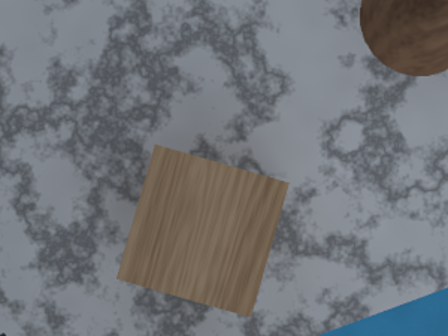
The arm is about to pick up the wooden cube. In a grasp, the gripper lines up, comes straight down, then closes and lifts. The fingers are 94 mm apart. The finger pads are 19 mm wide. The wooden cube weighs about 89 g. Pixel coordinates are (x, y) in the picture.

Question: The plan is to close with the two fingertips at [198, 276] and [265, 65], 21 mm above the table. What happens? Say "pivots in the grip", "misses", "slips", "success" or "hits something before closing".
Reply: hits something before closing
